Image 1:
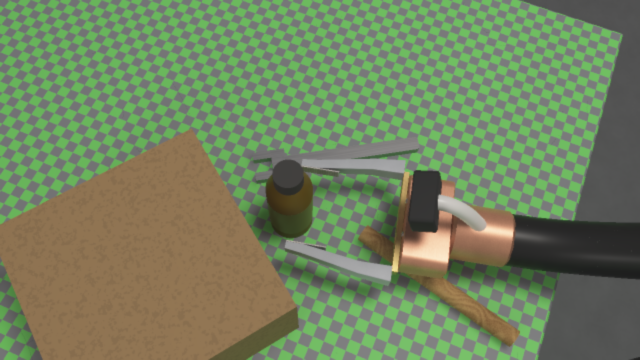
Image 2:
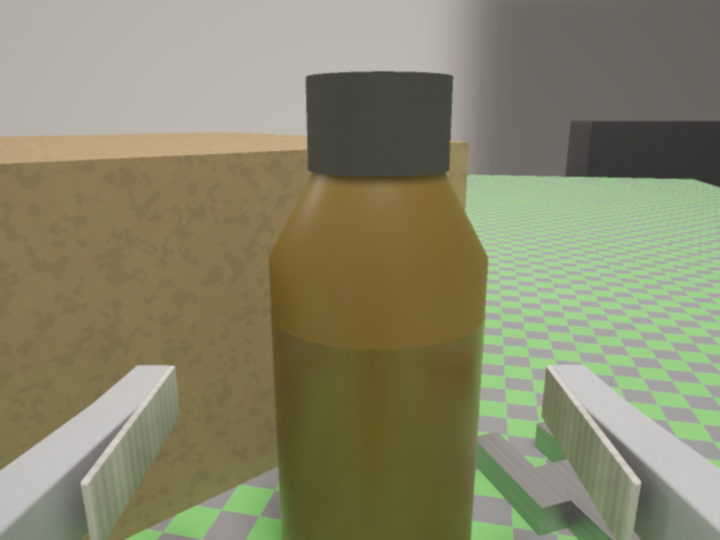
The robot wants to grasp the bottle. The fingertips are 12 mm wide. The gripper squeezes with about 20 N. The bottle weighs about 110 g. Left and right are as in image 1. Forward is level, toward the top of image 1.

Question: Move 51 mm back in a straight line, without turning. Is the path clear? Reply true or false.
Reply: false
